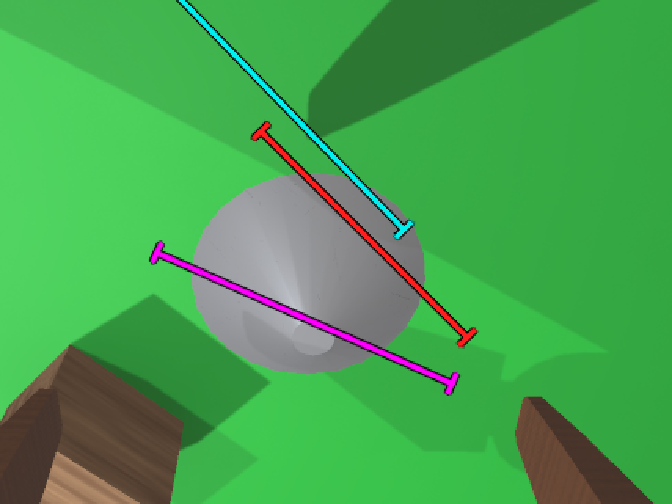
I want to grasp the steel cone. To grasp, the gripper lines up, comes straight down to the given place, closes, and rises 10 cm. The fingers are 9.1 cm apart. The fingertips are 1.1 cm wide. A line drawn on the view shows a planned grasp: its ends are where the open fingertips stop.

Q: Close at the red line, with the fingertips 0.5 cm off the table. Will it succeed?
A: No
